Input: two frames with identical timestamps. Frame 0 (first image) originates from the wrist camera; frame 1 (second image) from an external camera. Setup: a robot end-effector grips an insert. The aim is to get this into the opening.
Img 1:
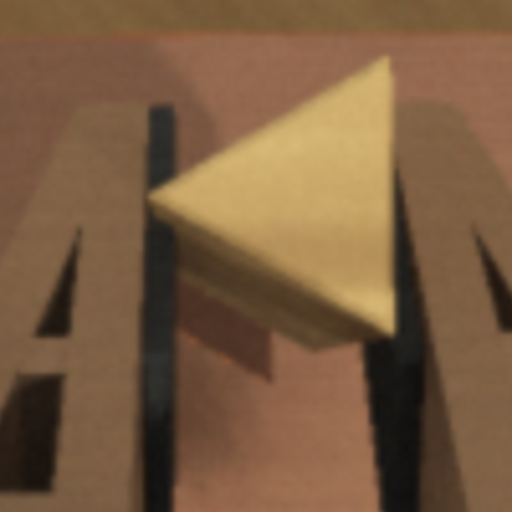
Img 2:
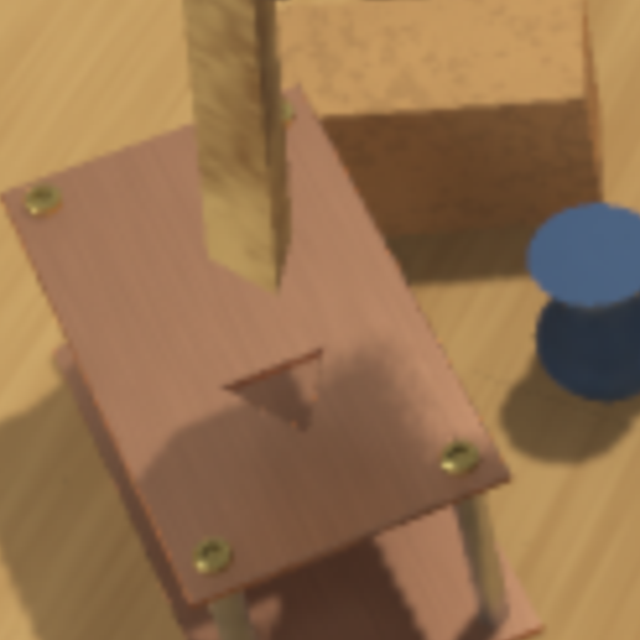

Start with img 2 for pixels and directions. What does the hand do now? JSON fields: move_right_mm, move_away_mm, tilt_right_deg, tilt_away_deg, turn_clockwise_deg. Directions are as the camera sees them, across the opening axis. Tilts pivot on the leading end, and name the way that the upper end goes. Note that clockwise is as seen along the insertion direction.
{"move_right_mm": -1.3, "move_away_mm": -3.8, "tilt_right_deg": -7, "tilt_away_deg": -1, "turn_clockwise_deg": 0}
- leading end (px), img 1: (266, 277)
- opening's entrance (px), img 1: (220, 298)
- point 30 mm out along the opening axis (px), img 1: (223, 239)
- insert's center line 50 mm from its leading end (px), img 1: (284, 242)
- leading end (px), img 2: (259, 263)
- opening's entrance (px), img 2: (283, 388)
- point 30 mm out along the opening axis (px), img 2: (246, 252)
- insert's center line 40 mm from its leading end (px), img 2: (241, 56)
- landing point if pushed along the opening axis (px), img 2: (287, 366)
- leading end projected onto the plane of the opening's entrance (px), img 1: (259, 317)
